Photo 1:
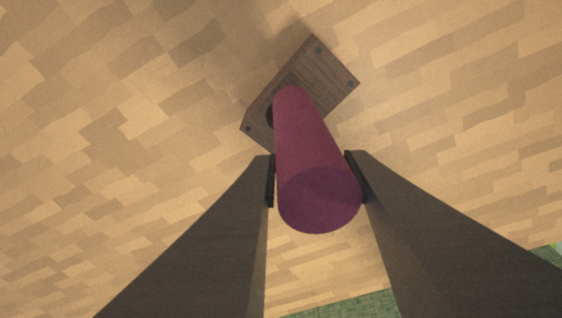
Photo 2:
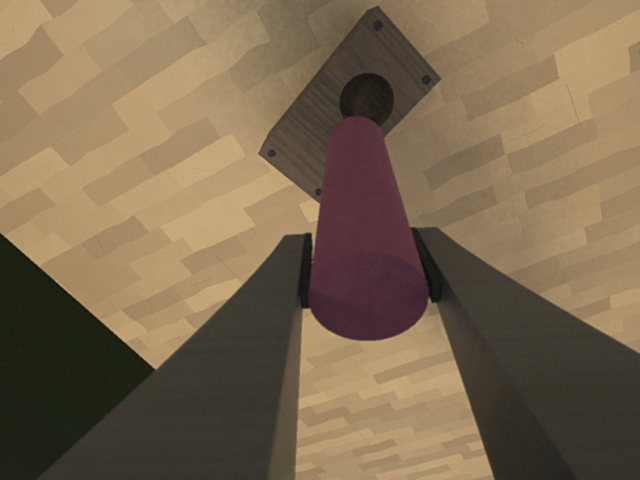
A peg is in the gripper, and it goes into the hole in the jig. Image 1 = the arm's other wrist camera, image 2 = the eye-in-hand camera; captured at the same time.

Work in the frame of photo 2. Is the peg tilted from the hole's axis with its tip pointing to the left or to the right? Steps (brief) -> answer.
Tip at (355, 144)
50 mm back along its center line: (358, 188)
If it were straight, that would be at (366, 183)
The difference has a component of 7.1 px to the left
At about 2.7 px/mm, that's 7.1 / 2.7 = 2.6 mm
Its rear end leans asin(2.6 / 50) = 3° that way, so its tip points to the right
Final answer: right

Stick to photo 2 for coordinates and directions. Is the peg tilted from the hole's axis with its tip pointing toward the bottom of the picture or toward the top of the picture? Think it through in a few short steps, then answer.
Tip at (355, 144)
50 mm back along its center line: (358, 188)
If it were straight, that would be at (366, 183)
The difference has a component of 5.5 px toward the bottom of the picture
At about 2.53 px/mm, that's 5.5 / 2.53 = 2.2 mm
Its rear end leans asin(2.2 / 50) = 3° that way, so its tip points toward the top of the picture
Final answer: up

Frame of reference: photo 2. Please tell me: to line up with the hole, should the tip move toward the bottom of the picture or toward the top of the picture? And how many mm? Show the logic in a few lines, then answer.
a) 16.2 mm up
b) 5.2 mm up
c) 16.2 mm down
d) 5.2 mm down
Tip at (355, 144), hole at (366, 102)
Gap along the axis ≈ 19.3 mm
Pushed straight in, it lands at (352, 134)
Its miss has a component of 31.9 px toward the bottom of the picture
Scale that way ≈ 1.97 px/mm
Offset = 31.9 / 1.97 = 16.2 mm
Final answer: a
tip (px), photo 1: (292, 105)
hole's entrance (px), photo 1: (282, 116)
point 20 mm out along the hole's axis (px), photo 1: (282, 126)
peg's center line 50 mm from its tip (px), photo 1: (299, 131)
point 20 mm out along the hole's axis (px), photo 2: (371, 110)
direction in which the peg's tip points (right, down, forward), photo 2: [0.06, -0.55, 0.83]
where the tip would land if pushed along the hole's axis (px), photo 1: (291, 96)
